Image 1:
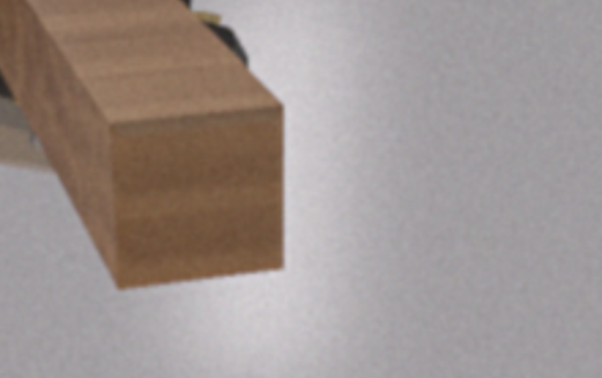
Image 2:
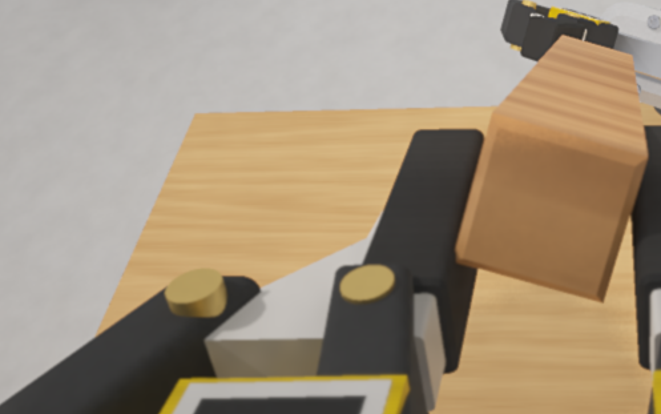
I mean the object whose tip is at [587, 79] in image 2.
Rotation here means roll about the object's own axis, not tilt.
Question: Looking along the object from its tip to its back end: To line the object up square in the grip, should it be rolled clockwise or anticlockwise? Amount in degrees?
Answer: 17° clockwise

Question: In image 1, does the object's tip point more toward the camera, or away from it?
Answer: toward

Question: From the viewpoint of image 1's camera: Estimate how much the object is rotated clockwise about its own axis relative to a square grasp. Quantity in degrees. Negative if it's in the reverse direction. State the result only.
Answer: -17
